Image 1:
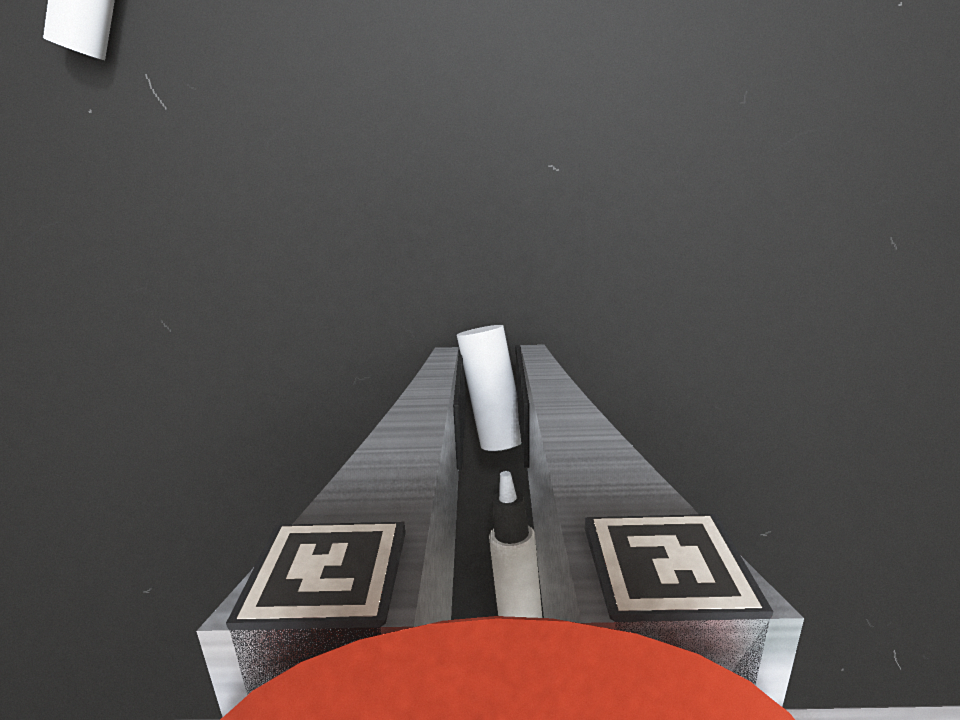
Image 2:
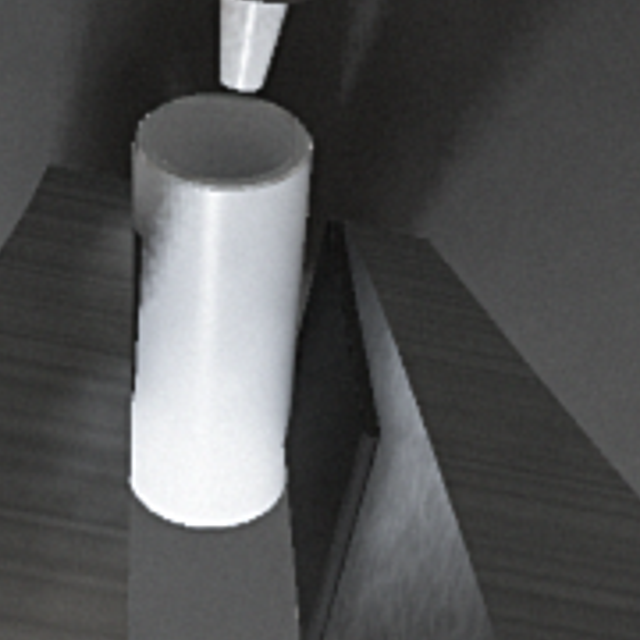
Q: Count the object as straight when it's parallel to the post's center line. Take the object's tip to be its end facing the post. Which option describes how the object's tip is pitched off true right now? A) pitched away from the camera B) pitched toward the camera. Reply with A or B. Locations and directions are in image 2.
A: B

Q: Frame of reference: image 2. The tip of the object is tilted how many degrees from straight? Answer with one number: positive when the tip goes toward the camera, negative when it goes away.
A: +8°

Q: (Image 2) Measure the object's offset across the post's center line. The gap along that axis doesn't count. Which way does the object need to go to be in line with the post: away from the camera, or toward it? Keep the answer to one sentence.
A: It needs to go toward the camera.

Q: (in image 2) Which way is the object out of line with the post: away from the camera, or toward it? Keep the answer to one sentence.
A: It is out of line away from the camera.

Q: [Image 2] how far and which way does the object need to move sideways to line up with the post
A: 1 mm right

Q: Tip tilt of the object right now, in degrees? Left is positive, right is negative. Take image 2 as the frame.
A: +5°
